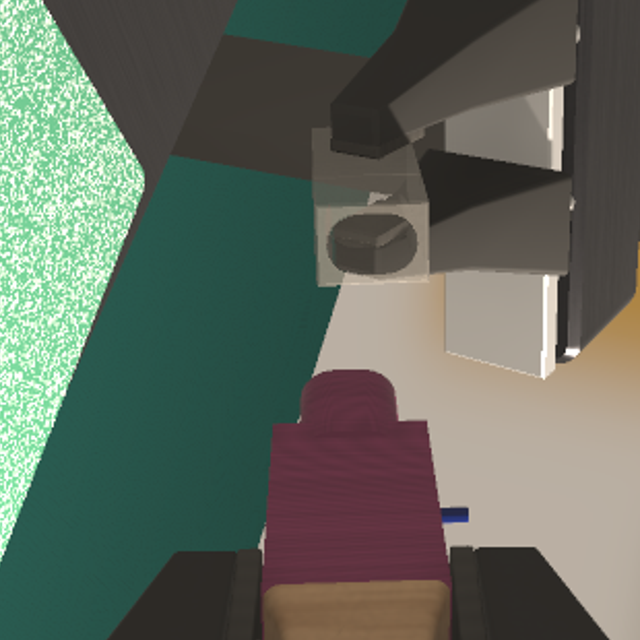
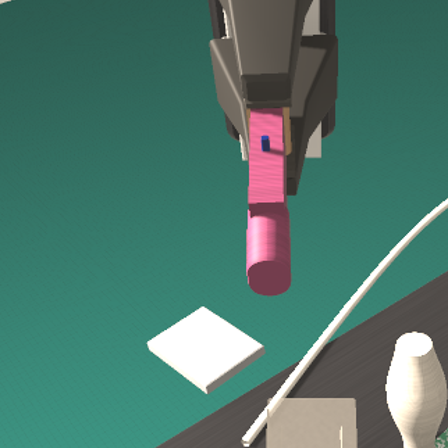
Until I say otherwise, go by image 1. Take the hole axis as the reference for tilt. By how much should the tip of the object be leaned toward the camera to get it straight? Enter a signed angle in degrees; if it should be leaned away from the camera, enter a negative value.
-2°

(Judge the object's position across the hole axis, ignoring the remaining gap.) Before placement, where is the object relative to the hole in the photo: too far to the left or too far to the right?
It's too far to the left.

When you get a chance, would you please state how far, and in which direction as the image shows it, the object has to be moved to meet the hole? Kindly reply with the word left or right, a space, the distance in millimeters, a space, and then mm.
right 5.2 mm

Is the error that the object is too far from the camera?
Yes

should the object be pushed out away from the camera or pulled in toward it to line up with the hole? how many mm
pulled in toward the camera, 7.2 mm
